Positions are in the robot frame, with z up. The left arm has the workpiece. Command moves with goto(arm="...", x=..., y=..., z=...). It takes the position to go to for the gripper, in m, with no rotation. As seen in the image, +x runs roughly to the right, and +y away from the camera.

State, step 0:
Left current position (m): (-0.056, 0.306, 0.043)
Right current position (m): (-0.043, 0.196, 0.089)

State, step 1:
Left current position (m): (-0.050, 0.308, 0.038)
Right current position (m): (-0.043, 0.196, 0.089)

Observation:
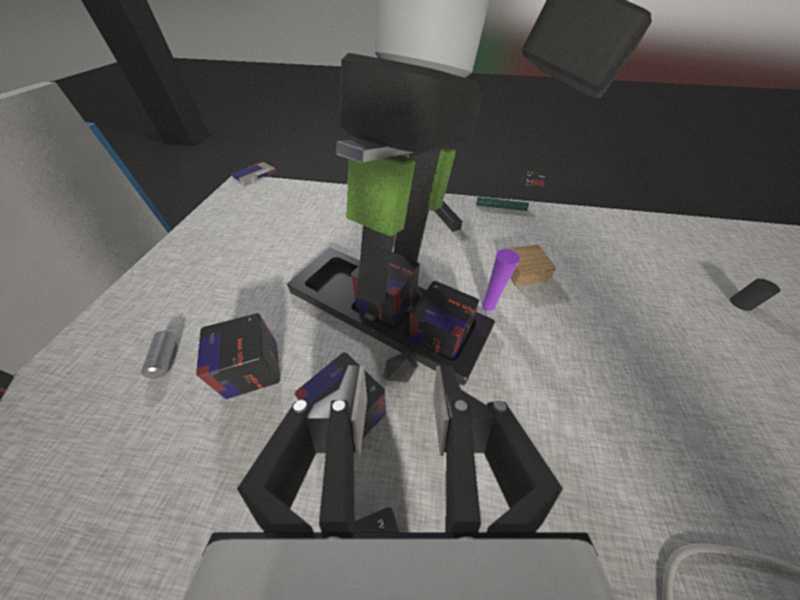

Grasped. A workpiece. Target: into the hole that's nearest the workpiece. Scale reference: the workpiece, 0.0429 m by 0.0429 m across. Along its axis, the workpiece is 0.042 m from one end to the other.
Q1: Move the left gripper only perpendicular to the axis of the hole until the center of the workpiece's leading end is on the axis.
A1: goto(arm="left", x=-0.051, y=0.310, z=0.038)
